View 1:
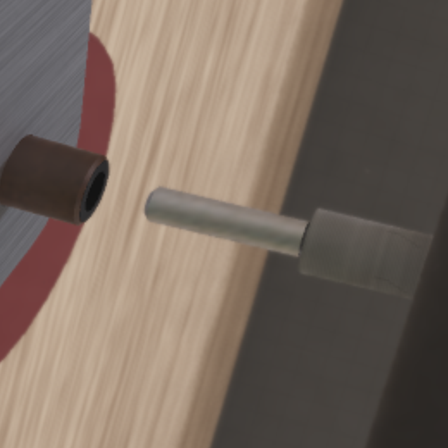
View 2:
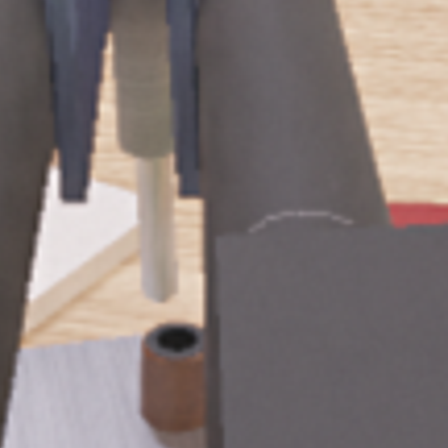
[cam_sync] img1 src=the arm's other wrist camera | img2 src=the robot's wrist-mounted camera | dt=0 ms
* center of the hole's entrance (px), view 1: (94, 191)
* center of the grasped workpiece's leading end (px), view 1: (149, 202)
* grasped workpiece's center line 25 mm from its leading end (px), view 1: (370, 255)
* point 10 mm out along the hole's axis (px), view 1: (182, 215)
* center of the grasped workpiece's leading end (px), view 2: (160, 295)
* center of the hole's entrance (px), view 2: (177, 339)
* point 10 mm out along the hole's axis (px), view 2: (177, 256)
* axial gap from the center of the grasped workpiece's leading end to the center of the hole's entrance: 0.67 cm
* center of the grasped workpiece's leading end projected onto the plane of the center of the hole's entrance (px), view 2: (160, 351)
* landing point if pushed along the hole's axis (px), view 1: (88, 185)
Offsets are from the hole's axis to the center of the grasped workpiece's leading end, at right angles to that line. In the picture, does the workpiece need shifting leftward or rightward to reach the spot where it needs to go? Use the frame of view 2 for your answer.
It needs shifting rightward.
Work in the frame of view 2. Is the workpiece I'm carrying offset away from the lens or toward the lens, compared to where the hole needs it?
It's offset toward the lens.
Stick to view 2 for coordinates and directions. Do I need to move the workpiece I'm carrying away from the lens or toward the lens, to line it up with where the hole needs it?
I need to move it away from the lens.
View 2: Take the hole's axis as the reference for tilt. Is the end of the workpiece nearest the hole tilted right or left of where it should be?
right
